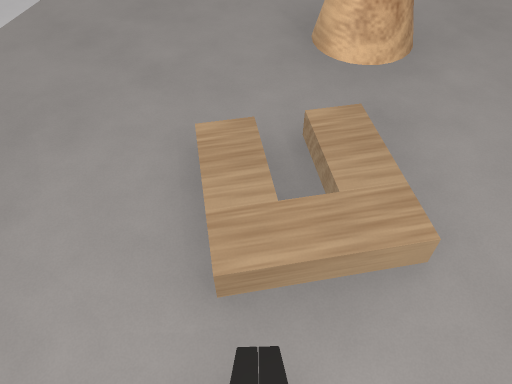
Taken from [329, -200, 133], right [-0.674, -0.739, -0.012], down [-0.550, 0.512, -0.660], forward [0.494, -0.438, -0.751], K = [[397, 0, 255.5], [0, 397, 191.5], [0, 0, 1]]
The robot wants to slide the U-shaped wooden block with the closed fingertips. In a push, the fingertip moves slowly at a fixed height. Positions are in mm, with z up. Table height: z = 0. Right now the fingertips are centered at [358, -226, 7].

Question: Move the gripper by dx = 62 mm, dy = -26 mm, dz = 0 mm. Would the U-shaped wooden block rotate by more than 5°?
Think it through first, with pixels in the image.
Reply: The push goes from [258, 370] to [203, 208].
In the image, it goes mostly up.
The center of mass is at [301, 192].
The push's line passes left of the center of mass.
Pushing up, left of the center of mass, turns it clockwise.
Answer: Yes.

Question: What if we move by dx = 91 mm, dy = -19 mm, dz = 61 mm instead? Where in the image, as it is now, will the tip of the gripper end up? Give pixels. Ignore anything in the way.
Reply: [109, 48]
